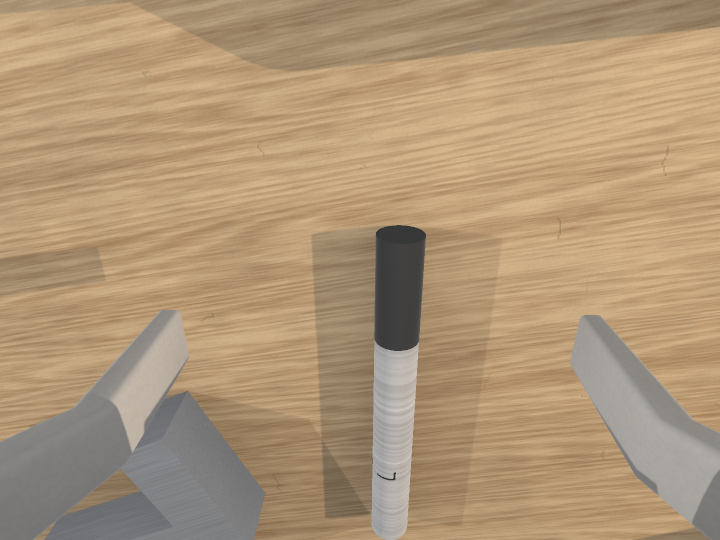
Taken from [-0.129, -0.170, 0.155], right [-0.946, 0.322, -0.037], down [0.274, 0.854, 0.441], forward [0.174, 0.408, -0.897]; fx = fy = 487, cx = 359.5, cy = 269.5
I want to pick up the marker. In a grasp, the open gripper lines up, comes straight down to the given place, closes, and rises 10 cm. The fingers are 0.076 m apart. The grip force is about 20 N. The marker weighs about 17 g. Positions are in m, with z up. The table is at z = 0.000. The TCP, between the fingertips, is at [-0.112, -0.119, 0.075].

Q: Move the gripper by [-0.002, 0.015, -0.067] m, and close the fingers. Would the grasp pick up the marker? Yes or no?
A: Yes

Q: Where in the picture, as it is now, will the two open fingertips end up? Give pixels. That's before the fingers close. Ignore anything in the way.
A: [282, 257] and [513, 259]

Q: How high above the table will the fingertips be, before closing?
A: 0.008 m

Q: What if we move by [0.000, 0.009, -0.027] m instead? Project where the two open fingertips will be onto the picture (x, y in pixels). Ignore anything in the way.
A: [238, 304] and [541, 308]

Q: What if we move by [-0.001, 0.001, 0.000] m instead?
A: [192, 339] and [581, 345]

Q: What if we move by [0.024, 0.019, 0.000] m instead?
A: [131, 432] and [475, 439]

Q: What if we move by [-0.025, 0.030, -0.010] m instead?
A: [357, 388] and [692, 394]

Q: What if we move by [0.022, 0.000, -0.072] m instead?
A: [202, 232] and [428, 234]
